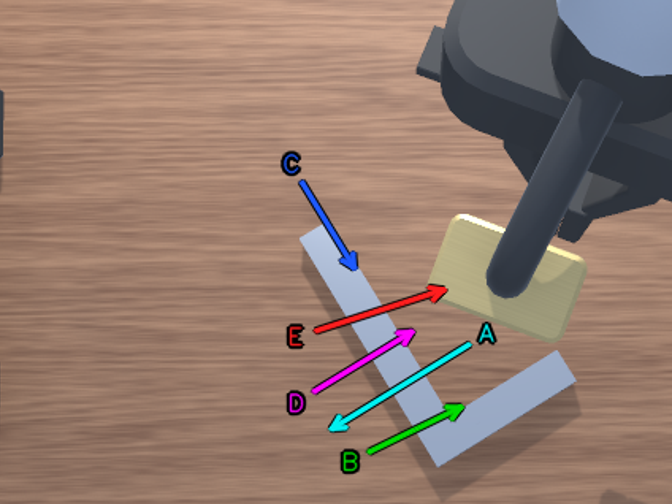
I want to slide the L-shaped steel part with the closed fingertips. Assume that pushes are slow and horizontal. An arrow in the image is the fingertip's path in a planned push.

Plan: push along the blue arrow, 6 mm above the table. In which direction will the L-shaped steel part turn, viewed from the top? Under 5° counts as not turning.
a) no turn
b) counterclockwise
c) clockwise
a
